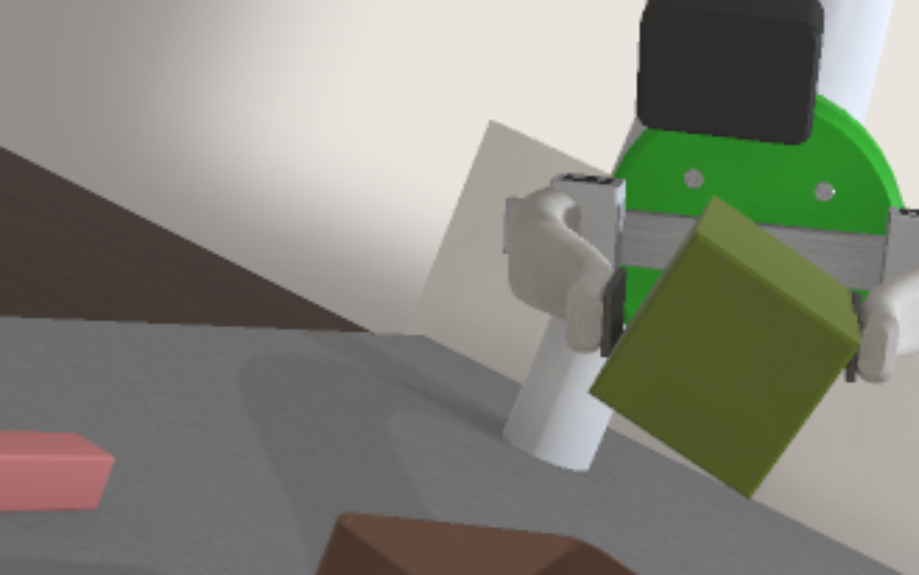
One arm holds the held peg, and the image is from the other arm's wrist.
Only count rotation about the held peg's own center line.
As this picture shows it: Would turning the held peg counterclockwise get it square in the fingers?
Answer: Yes

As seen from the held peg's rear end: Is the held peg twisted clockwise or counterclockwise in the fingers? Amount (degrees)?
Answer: Counterclockwise, 29°

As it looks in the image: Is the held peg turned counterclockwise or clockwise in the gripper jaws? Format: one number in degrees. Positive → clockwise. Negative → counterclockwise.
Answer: 29

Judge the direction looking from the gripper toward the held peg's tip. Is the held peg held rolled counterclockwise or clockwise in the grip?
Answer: Counterclockwise
